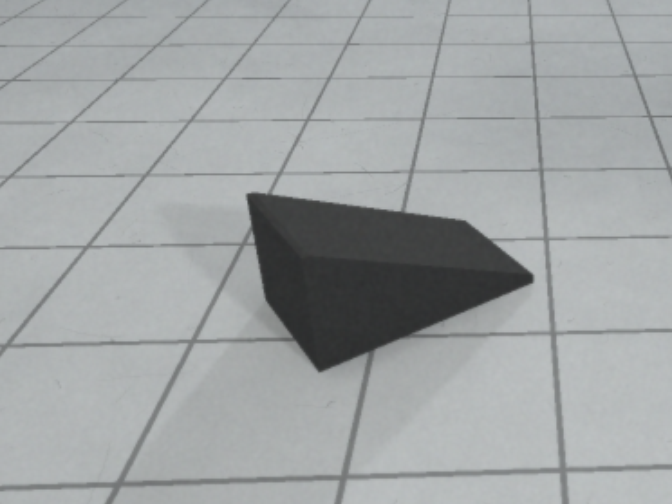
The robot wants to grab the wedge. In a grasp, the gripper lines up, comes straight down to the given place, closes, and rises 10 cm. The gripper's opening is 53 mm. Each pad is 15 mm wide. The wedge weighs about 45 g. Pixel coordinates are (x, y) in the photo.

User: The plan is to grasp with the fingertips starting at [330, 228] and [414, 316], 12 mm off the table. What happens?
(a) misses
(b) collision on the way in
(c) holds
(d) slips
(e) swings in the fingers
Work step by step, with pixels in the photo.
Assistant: Way in: clear.
The fingers overlap it by 16 mm from their tips.
Width at the pads: 37 mm
Once gripped, the pads press on it head-on.
Weight: about 45 g
Center of mass: [368, 267], 0 mm horizontally from the middle of where it's gripped
The pads can hold that.
Answer: c
